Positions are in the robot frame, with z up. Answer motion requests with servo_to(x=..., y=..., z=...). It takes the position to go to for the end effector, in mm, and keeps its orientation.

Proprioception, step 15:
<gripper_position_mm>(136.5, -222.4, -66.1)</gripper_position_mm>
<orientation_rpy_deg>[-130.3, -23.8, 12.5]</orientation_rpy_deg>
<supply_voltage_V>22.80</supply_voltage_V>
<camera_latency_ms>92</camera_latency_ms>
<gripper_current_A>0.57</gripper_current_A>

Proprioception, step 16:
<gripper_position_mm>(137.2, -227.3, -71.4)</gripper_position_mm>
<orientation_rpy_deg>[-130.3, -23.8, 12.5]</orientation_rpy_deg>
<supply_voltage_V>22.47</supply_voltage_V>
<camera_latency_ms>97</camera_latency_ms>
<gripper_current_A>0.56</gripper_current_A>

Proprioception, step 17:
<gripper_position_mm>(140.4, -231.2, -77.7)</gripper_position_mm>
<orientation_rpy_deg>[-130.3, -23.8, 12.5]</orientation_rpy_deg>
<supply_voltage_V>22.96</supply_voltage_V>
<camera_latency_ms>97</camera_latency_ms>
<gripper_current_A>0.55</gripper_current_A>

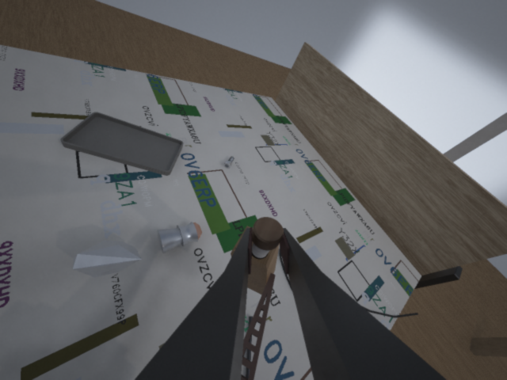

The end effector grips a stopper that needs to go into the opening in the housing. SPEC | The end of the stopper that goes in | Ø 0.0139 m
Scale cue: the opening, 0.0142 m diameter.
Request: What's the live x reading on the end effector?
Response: 140.4
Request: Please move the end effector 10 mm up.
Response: servo_to(x=140.4, y=-231.2, z=-67.7)
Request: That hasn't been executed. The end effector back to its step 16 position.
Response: servo_to(x=137.2, y=-227.3, z=-71.4)
